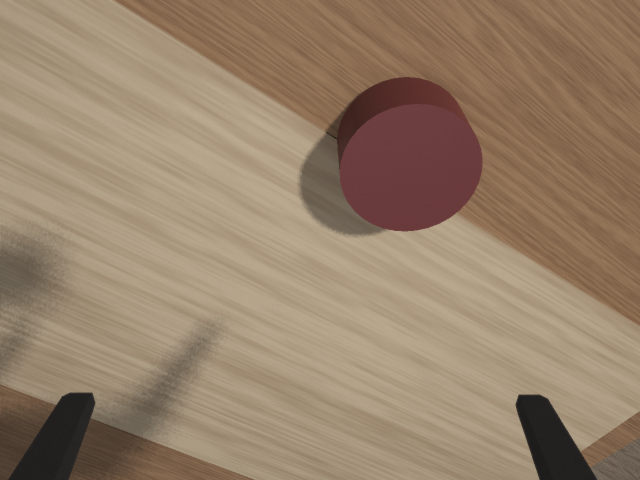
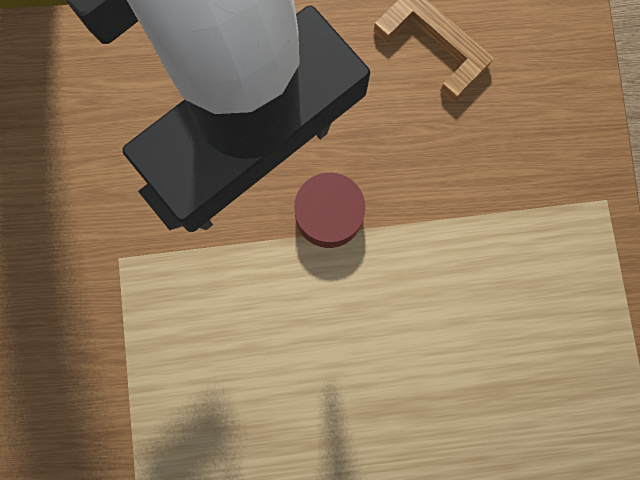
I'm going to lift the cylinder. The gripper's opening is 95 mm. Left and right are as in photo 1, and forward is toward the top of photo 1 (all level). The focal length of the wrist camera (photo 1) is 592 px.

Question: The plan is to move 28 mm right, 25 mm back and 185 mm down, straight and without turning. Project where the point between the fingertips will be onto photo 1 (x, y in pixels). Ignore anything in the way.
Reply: [366, 144]

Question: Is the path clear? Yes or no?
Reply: No

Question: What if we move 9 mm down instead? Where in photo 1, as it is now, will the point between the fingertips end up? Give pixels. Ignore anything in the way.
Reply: [307, 369]

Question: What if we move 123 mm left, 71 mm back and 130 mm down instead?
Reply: [50, 286]

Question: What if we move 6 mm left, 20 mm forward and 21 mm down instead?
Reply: [281, 271]

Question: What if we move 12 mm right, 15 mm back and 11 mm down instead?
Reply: [354, 402]

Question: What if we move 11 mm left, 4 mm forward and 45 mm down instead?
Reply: [270, 266]

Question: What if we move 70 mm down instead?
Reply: [308, 228]

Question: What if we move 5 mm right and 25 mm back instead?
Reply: [330, 465]

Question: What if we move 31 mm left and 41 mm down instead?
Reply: [199, 284]
